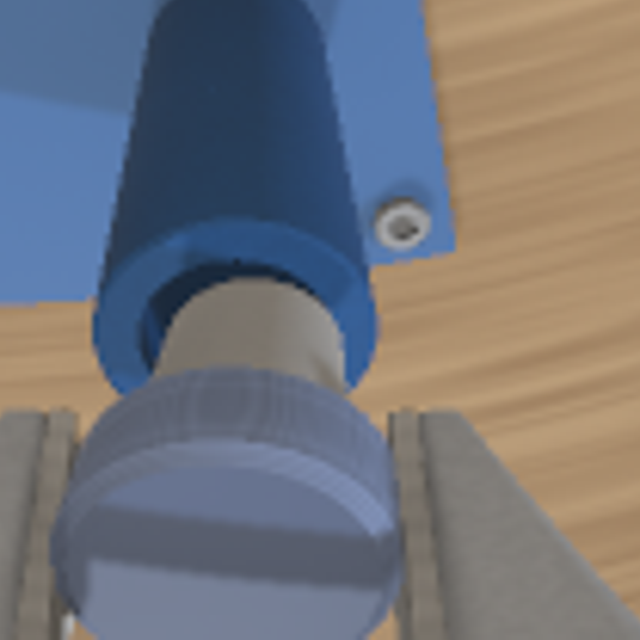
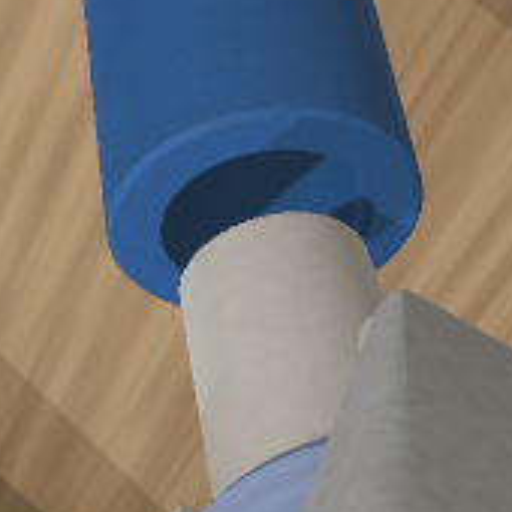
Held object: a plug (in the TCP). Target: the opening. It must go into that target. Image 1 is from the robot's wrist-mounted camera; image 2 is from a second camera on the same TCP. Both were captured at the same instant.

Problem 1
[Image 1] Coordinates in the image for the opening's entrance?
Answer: [235, 337]
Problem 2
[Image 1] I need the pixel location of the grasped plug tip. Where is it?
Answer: [254, 350]
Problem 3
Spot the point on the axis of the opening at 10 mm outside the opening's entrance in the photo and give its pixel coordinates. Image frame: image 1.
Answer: [234, 412]
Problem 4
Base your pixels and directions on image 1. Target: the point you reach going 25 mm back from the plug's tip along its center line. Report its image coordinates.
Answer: [225, 565]
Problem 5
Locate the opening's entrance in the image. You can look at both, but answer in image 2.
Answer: [269, 222]
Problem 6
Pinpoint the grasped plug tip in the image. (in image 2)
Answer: [275, 278]
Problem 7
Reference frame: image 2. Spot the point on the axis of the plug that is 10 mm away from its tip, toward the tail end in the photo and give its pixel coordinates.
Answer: [313, 416]
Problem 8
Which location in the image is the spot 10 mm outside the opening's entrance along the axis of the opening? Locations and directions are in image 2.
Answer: [294, 361]
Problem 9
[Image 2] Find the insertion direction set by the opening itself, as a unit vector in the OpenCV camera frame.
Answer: [-0.22, -0.74, 0.63]
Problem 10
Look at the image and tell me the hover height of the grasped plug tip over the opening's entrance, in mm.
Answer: 3.0 mm
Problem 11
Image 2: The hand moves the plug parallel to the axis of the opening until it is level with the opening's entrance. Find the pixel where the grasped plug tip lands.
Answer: [267, 238]
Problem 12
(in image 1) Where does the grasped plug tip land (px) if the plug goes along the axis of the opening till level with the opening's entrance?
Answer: [253, 328]
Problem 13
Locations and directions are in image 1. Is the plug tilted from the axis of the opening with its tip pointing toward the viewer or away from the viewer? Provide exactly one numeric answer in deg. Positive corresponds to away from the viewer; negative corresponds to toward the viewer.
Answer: 2.0
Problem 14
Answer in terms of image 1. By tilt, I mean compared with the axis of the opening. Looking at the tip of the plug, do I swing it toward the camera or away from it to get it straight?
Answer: Toward
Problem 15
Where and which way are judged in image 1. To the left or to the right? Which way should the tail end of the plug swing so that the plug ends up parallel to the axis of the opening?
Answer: Right
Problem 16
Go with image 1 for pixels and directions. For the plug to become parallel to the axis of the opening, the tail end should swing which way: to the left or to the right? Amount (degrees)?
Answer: Right, 3.7°
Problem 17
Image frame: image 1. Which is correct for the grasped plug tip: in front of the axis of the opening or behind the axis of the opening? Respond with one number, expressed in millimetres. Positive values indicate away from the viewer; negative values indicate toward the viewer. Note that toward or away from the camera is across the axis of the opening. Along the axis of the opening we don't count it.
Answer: -0.7
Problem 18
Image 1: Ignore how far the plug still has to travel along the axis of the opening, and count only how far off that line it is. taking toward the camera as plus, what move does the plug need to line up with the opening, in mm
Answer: -0.7 mm
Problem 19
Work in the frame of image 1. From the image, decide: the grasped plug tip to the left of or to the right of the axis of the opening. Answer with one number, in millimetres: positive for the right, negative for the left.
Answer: 1.2
